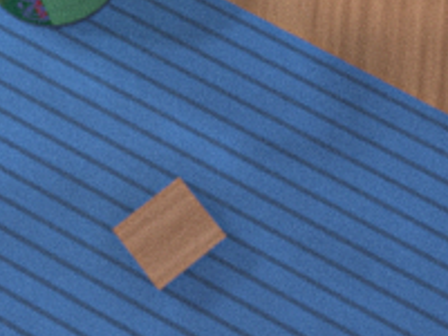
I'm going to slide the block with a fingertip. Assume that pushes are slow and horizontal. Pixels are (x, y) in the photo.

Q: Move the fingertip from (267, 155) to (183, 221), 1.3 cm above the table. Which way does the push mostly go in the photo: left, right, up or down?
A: left

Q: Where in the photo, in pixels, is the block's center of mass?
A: (169, 234)

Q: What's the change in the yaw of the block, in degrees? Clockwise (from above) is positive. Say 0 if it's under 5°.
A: 0
